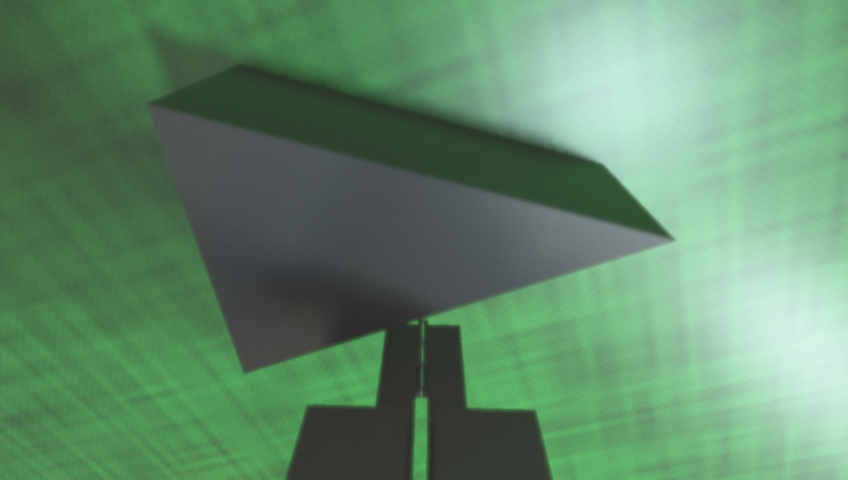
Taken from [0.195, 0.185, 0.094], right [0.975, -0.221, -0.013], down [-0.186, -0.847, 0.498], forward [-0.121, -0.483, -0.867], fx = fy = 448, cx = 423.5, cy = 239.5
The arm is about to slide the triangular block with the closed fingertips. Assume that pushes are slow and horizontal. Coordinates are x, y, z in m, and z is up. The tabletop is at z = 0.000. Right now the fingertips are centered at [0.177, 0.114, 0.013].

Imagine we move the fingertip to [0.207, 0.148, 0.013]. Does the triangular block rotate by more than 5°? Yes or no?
Yes

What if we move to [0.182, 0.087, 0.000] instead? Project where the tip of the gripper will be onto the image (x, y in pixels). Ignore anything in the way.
[459, 373]

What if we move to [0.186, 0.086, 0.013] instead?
[476, 410]

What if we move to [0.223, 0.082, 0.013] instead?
[620, 399]

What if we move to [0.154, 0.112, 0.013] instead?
[332, 356]

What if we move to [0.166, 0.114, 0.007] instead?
[380, 328]
